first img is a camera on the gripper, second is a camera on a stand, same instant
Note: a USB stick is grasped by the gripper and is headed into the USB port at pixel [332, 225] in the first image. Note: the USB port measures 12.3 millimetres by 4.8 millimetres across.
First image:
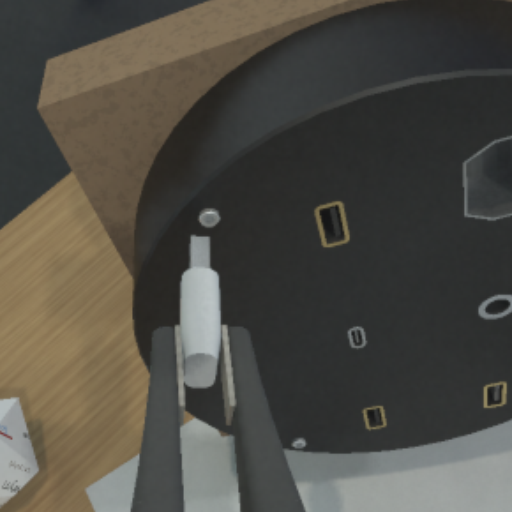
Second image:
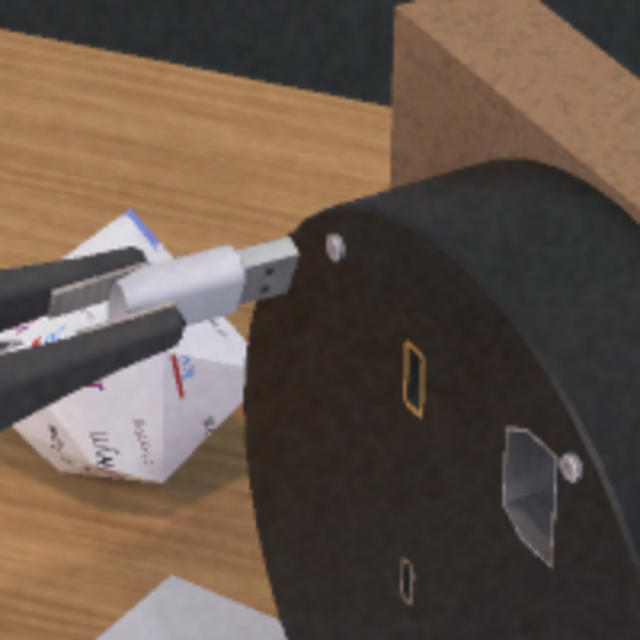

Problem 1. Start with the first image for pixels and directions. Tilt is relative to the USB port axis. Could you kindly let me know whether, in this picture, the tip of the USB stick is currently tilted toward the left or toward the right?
The tip is tilted toward the right.

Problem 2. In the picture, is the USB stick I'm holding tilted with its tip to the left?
No

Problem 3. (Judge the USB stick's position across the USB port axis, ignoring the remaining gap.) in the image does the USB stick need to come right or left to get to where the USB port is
right

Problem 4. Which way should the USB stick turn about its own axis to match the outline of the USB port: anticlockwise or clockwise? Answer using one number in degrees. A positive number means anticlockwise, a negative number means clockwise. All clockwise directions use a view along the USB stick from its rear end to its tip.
21

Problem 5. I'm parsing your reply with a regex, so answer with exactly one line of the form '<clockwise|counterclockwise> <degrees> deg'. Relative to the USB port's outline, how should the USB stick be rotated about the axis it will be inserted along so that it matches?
counterclockwise 21 deg

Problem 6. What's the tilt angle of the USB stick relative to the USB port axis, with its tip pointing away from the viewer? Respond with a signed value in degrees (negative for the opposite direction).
1
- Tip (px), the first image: [198, 254]
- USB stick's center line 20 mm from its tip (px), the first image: [199, 315]
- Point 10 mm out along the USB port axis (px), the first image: [340, 252]
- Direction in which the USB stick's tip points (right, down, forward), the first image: [0.03, -0.74, 0.67]
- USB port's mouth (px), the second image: [414, 379]
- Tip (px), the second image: [289, 264]
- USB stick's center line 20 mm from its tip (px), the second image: [193, 289]
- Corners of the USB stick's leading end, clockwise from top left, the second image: [290, 235], [300, 253], [288, 293], [277, 275]
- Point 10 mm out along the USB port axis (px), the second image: [367, 394]
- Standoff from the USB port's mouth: 8 mm
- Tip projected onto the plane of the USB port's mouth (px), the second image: [326, 253]
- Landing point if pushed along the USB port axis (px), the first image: [197, 231]

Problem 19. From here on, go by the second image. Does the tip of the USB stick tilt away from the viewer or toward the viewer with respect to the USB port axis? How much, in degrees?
Toward, 1 degree
